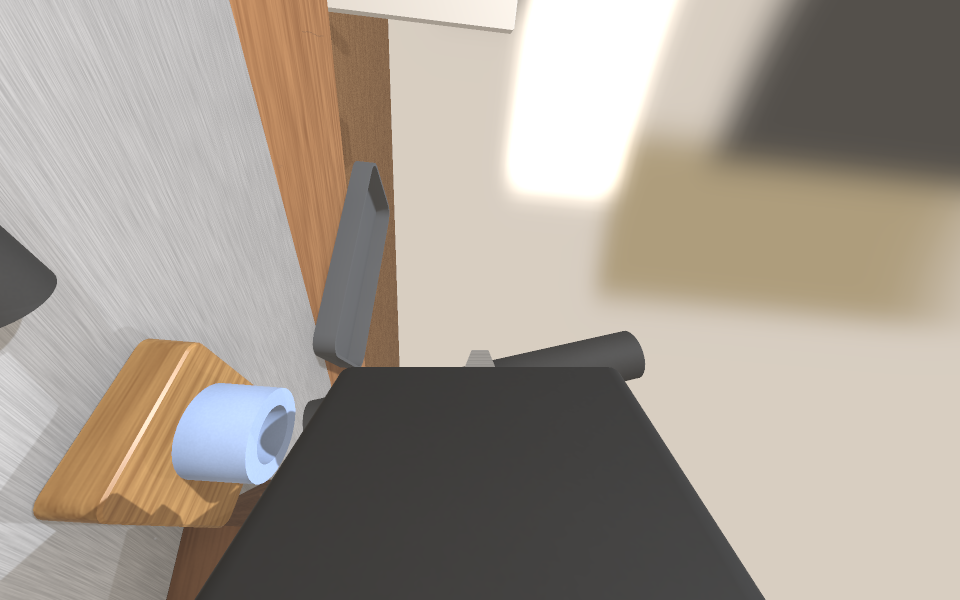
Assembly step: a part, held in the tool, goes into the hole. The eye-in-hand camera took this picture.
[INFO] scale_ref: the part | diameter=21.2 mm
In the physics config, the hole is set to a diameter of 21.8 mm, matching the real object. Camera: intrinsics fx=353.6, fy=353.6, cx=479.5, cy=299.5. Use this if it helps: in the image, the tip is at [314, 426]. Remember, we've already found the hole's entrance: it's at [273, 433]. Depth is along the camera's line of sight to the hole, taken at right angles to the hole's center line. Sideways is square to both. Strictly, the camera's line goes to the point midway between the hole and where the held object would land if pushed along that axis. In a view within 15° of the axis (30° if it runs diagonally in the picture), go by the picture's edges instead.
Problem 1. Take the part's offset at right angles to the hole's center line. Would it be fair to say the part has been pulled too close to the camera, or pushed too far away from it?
pushed

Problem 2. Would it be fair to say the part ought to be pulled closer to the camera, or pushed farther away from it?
pulled

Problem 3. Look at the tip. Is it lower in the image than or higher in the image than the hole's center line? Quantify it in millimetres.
Higher, 3.8 mm

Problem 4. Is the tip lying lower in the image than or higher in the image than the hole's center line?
Higher

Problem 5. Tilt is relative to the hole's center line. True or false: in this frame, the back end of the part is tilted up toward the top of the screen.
True

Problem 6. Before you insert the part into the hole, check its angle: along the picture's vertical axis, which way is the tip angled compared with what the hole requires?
Down
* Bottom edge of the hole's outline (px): [265, 464]
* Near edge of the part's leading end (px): [302, 426]
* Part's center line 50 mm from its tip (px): [435, 398]
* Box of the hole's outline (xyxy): [256, 405, 287, 464]
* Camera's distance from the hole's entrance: 16.9 cm
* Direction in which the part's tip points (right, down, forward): [-0.98, 0.20, -0.09]
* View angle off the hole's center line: 66°
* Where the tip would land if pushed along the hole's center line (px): [279, 424]
